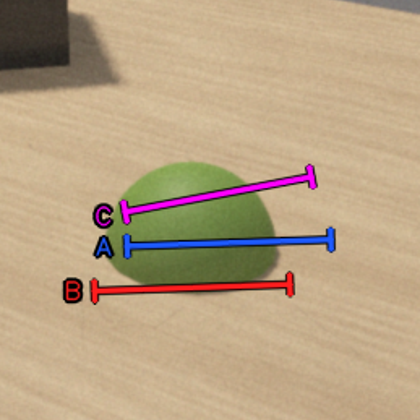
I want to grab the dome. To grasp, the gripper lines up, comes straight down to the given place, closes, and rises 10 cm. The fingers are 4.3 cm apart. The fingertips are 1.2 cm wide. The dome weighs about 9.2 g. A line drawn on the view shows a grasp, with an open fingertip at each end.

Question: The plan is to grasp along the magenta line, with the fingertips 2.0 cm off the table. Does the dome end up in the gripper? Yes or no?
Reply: No
